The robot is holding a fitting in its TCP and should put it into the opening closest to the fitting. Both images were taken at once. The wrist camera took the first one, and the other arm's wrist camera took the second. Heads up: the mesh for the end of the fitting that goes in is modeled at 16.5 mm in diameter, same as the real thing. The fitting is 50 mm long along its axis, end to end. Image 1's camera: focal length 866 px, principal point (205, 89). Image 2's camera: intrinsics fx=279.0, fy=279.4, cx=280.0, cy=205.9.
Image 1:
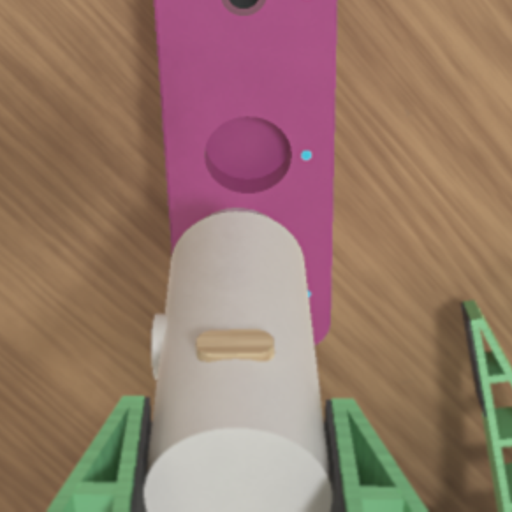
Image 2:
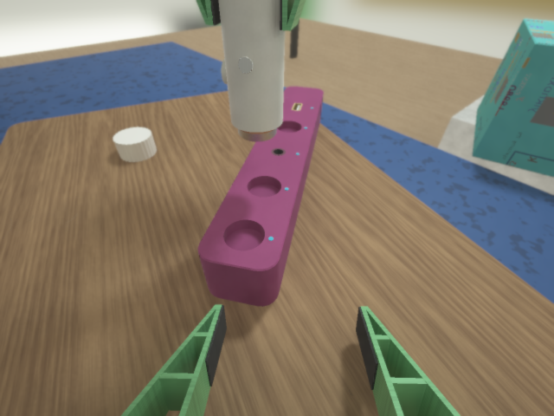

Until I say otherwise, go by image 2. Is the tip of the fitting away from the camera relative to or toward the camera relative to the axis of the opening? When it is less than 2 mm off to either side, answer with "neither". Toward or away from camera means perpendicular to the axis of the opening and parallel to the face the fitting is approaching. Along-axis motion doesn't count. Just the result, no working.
neither

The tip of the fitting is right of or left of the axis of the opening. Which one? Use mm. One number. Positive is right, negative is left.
-2

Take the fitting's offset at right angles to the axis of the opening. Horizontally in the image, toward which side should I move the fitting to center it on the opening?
The right.

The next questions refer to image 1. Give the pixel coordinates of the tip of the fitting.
(237, 247)

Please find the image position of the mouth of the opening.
(248, 155)

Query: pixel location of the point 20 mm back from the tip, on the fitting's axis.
(237, 326)

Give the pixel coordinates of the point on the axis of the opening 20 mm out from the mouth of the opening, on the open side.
(249, 210)

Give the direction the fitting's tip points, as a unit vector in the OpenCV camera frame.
[0.03, -0.41, 0.91]

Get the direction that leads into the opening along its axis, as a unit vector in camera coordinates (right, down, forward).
[0.03, -0.41, 0.91]

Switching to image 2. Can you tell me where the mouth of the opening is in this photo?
(264, 186)

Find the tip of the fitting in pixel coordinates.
(257, 132)

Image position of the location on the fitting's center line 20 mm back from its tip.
(255, 84)

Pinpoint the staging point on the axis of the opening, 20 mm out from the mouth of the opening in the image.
(263, 151)

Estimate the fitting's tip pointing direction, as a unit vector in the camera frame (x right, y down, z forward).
[-0.02, 0.74, 0.68]

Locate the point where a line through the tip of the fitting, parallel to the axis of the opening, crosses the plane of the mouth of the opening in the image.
(259, 186)

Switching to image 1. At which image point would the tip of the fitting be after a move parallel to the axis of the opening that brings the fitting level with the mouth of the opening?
(237, 161)

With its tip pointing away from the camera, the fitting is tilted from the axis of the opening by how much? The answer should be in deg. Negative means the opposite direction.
0.0
